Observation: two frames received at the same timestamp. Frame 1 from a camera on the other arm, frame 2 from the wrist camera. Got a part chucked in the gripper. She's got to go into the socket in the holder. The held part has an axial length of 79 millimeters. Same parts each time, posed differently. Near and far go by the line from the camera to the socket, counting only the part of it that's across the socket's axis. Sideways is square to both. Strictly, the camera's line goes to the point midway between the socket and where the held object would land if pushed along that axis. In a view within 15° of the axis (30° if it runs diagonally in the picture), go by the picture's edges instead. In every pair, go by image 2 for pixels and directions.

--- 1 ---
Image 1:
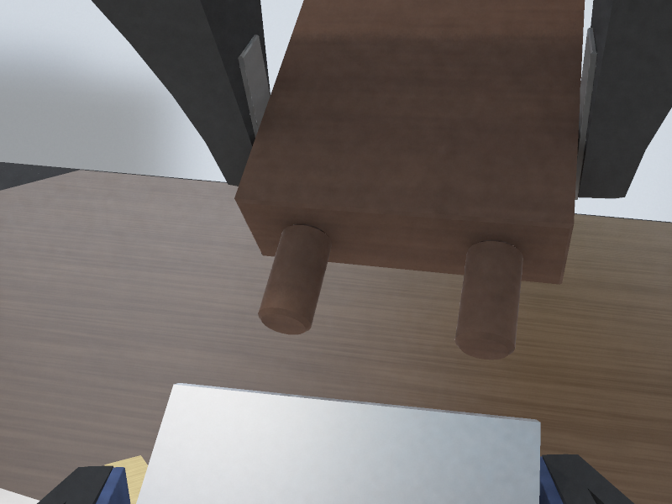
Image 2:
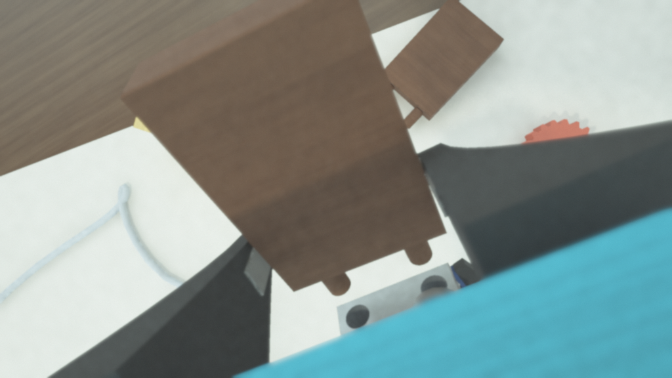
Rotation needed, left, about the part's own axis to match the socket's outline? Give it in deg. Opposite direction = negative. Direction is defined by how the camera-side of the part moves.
0.3
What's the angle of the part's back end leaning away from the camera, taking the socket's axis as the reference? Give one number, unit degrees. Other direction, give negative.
-2.0
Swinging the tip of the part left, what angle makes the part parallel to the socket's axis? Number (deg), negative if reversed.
-2.1
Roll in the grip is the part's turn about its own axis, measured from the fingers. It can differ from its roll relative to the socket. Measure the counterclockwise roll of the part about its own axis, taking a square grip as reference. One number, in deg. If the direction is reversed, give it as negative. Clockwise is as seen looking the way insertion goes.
0.0
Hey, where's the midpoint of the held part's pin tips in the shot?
(380, 271)
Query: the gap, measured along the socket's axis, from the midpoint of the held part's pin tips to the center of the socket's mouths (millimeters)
12 mm

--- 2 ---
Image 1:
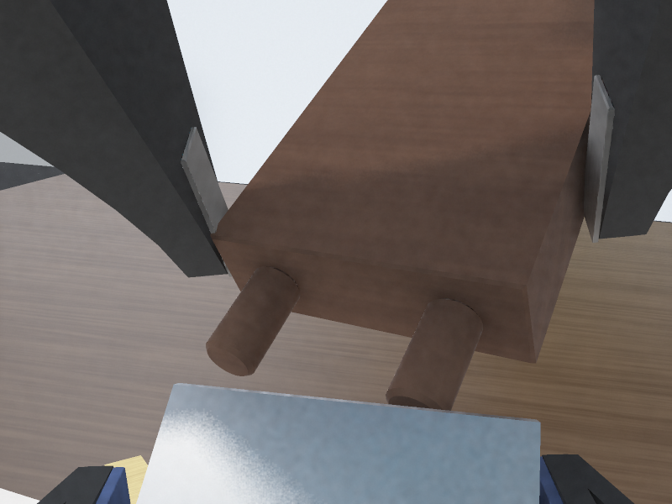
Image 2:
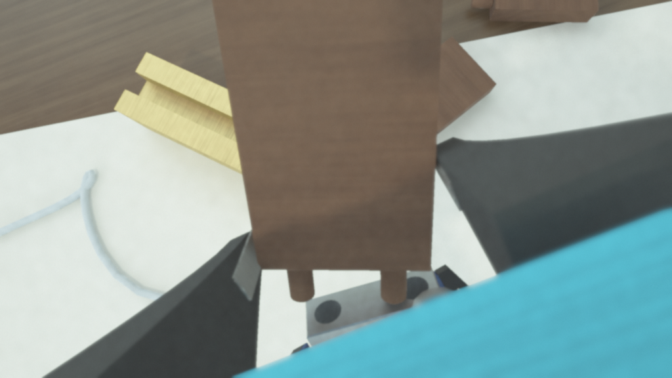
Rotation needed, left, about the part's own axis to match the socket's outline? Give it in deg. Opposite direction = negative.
-8.9
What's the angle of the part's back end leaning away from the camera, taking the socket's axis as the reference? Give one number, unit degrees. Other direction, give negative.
5.9
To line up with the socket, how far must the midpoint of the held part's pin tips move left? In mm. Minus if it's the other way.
-6
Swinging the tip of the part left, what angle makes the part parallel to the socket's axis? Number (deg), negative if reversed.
-15.4
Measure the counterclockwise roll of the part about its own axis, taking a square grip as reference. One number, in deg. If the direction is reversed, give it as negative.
-5.8
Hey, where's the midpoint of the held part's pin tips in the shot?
(347, 296)
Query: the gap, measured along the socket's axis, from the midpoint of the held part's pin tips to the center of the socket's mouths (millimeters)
4 mm
